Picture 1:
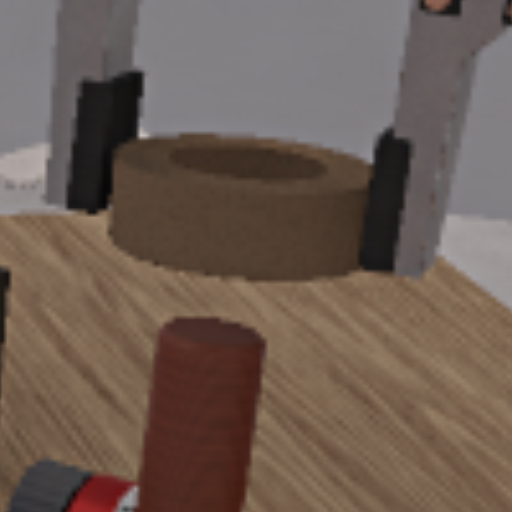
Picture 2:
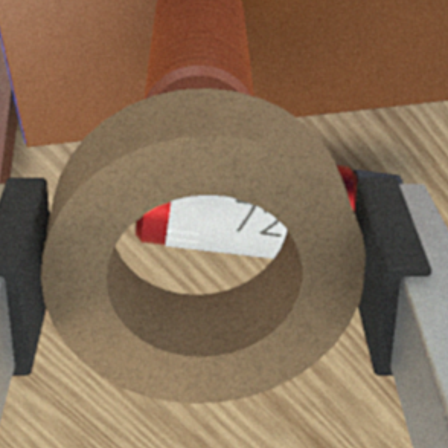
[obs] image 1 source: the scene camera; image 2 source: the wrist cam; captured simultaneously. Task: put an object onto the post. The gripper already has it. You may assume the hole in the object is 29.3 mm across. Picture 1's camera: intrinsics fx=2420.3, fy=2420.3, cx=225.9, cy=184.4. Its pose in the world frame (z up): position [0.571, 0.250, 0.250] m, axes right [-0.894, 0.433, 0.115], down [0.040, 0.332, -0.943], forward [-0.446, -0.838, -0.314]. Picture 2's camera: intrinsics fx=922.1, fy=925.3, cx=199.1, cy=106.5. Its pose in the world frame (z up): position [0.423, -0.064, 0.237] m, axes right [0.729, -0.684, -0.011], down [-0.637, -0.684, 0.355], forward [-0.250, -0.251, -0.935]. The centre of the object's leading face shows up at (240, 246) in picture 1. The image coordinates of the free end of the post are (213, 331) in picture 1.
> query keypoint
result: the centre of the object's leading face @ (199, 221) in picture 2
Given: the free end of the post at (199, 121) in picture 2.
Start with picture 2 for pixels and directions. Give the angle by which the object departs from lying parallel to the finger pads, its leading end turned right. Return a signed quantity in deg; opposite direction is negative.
-3
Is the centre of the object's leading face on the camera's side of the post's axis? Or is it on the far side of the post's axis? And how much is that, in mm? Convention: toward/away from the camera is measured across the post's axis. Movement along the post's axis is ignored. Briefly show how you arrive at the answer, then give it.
Picture 2: leading end at (199, 221), post at (199, 121)
Picture 1: leading end at (240, 246), post at (213, 331)
Let g be the gap along the axis, d the offset away from picture 2's camera, and s the offset to the right in picture 2
s ≈ 0.1 mm
In picture 2 it looks 16.5 mm out along the axis: 0.45 g + 0.89 d = 16.5
In picture 1 it looks 15.9 mm out along the axis: 0.96 g + 0.28 d + 0.07 s = 15.9
Solving: g = 13.1 mm, d = 11.9 mm
=> Far side, 11.9 mm
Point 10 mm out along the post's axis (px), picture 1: (220, 277)
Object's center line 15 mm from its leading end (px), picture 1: (247, 166)
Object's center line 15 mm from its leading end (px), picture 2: (204, 276)
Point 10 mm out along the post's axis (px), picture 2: (199, 149)
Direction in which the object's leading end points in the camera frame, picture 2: [-0.05, -0.44, 0.90]
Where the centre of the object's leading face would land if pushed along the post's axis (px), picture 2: (199, 181)
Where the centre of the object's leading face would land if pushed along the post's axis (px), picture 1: (231, 315)
